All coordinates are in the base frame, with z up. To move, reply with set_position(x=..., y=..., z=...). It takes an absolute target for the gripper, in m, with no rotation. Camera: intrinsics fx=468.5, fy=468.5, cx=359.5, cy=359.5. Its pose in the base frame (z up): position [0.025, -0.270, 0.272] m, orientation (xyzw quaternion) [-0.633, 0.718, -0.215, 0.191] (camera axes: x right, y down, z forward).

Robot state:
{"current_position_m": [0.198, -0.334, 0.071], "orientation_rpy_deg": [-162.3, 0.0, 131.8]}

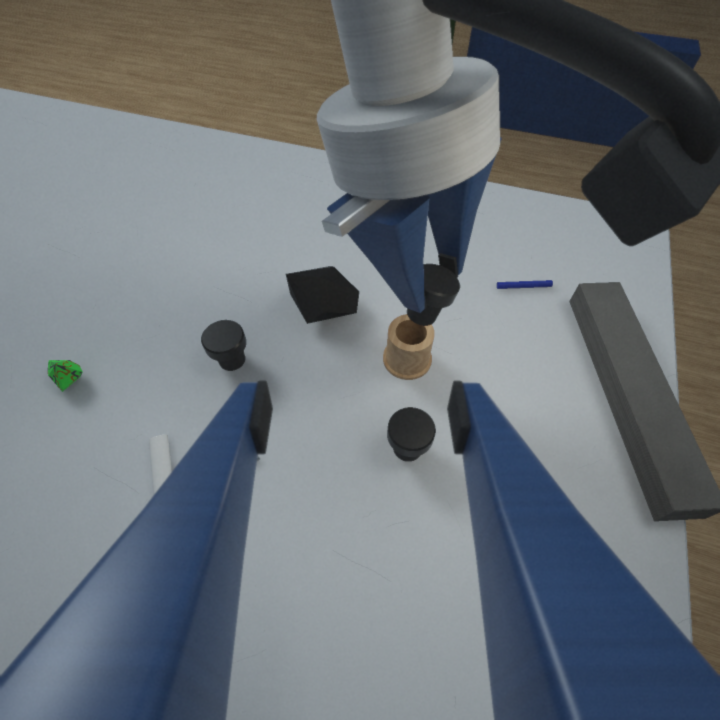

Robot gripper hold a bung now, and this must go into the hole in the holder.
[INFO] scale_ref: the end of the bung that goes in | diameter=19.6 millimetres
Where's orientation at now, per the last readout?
[-162.3, 0.0, 131.8]
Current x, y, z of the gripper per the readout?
[0.198, -0.334, 0.071]
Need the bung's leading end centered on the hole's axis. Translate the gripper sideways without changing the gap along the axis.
set_position(x=0.201, y=-0.331, z=0.071)
